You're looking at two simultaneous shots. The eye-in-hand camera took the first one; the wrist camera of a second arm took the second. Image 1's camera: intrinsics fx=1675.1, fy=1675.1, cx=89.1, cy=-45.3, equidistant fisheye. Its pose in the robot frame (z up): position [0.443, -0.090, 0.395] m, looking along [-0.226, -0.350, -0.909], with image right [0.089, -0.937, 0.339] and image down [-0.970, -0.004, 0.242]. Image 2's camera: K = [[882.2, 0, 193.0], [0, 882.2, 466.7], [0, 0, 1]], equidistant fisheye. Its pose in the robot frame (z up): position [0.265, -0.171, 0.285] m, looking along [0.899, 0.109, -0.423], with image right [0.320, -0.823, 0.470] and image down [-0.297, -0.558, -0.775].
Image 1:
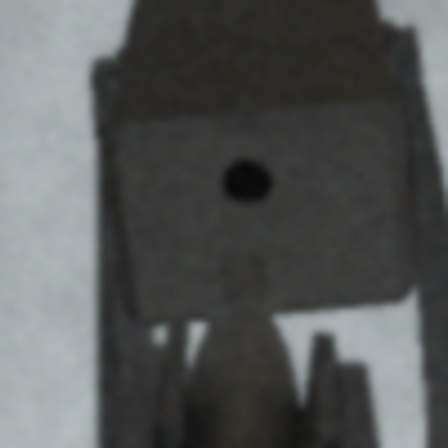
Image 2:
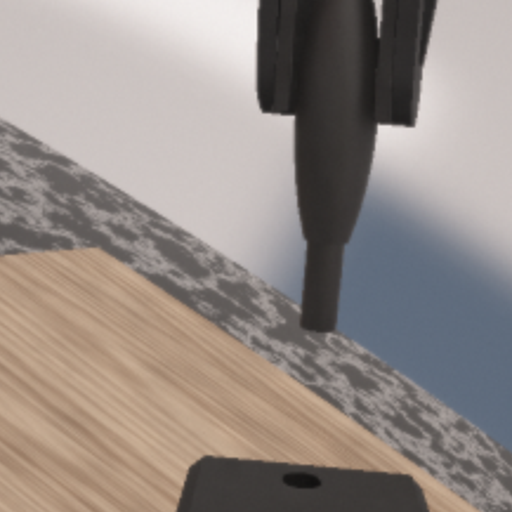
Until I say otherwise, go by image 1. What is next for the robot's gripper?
It's lined up and straight, so slide it straight in.
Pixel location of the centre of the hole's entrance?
(246, 182)
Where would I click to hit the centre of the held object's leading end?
(244, 270)
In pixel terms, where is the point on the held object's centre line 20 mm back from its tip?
(242, 372)
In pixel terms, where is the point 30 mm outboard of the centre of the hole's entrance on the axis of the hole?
(243, 311)
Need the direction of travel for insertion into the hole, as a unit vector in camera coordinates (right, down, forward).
[0.10, -0.28, 0.95]
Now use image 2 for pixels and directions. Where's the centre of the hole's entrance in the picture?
(301, 479)
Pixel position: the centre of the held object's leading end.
(317, 328)
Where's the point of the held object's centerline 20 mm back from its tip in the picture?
(332, 173)
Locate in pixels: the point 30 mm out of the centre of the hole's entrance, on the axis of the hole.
(324, 263)
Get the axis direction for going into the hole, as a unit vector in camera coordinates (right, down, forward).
[-0.06, 0.92, 0.40]
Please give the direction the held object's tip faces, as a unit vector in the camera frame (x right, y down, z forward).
[-0.06, 0.92, 0.40]
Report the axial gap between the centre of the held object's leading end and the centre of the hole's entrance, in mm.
21
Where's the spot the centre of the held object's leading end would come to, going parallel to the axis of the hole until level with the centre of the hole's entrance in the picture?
(301, 479)
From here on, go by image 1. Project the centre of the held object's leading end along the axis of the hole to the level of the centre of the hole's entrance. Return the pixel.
(246, 182)
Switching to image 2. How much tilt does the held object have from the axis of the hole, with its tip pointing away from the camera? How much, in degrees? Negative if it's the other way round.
0
